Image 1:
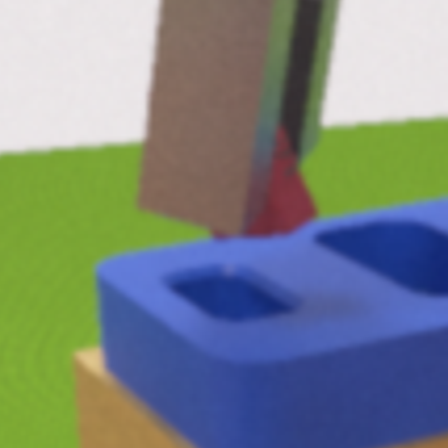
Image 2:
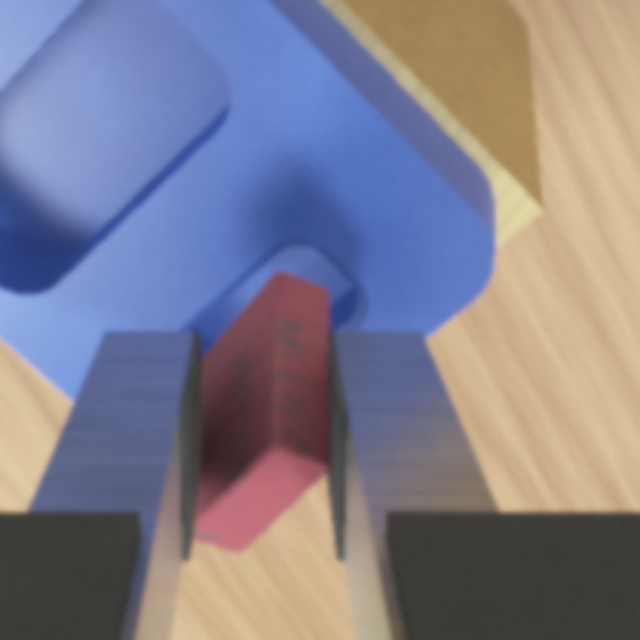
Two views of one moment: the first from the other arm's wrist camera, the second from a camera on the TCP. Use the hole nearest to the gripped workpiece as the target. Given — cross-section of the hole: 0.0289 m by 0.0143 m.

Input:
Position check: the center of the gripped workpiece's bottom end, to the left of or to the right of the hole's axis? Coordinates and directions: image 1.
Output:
right

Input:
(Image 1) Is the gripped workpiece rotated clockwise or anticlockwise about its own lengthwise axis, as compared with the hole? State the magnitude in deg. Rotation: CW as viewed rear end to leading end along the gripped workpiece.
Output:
anticlockwise, 13°

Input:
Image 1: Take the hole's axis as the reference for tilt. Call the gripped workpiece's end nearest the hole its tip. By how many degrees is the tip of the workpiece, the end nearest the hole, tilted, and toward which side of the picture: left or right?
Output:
21° to the right

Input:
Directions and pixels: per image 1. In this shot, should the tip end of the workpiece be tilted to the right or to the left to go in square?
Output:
It should be tilted to the left.

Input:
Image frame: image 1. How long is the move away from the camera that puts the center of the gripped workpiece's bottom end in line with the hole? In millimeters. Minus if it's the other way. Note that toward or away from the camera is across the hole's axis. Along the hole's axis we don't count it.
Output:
4

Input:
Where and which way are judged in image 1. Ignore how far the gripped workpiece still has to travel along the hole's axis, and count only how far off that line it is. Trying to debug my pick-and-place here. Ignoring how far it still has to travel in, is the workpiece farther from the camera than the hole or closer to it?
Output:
Closer

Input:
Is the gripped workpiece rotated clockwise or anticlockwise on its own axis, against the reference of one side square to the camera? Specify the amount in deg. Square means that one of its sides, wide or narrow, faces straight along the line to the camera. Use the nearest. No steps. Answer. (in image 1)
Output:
anticlockwise, 33°

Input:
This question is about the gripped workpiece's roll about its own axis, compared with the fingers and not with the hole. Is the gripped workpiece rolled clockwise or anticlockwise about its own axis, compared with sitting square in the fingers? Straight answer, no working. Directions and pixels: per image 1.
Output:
clockwise
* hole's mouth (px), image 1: [230, 291]
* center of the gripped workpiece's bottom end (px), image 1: [265, 228]
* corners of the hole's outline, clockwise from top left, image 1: [159, 276], [232, 263], [306, 306], [228, 322]
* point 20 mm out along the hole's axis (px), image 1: [225, 178]
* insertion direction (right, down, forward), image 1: [0.04, 0.97, 0.23]
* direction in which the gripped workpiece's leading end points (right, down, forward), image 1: [0.40, 0.89, 0.20]
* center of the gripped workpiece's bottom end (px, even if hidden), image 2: [261, 327]
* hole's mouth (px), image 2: [264, 332]
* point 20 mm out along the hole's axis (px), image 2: [241, 405]
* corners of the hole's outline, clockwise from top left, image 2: [162, 357], [299, 238], [370, 307], [231, 419]
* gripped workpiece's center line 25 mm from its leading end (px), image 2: [257, 482]
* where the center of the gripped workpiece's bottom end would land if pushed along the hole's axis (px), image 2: [274, 287]
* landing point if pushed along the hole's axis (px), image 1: [268, 296]
